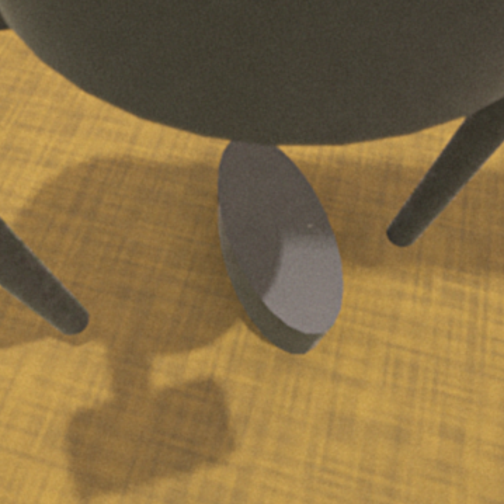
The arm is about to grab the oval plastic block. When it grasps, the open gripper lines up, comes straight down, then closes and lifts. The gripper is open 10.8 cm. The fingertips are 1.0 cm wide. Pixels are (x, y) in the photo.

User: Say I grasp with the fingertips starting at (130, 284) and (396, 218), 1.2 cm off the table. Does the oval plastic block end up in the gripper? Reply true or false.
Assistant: true
